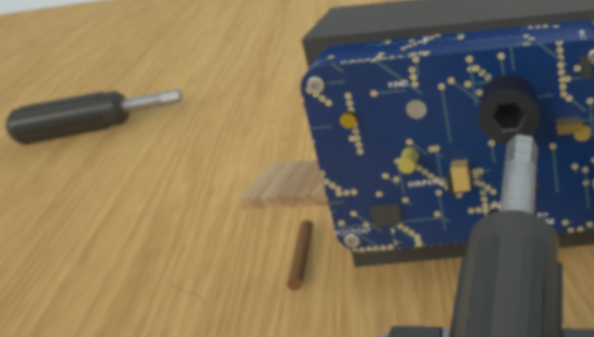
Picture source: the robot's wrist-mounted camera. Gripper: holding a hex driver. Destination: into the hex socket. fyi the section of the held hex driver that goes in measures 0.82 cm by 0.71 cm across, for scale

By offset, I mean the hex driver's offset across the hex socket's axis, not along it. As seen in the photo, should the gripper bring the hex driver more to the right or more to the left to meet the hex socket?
It should bring it more to the left.

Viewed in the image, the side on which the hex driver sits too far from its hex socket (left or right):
Right

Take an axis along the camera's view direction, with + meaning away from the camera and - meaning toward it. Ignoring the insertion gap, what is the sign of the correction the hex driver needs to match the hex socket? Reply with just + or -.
-

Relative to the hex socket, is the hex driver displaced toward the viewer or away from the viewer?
Away from the viewer

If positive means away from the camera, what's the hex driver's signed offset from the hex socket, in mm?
+3 mm

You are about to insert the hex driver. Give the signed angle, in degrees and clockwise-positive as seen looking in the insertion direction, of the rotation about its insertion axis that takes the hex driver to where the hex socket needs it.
-15°

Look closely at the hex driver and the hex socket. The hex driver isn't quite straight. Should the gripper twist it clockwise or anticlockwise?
anticlockwise

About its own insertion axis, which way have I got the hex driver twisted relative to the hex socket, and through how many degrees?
Clockwise, through 15 degrees.

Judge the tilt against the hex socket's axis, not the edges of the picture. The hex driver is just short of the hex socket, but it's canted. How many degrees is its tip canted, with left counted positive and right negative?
-4°

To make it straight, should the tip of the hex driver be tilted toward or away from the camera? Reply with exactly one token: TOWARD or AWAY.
AWAY

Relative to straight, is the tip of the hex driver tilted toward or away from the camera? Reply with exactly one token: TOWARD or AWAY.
TOWARD

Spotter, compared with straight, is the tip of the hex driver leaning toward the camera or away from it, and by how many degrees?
Toward the camera, 14°
